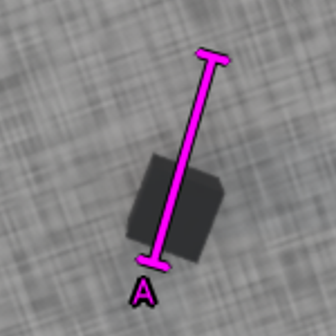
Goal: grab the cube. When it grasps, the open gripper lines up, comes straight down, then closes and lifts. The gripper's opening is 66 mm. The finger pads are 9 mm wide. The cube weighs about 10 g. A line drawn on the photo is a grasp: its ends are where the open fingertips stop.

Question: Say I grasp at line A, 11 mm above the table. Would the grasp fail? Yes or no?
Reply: No
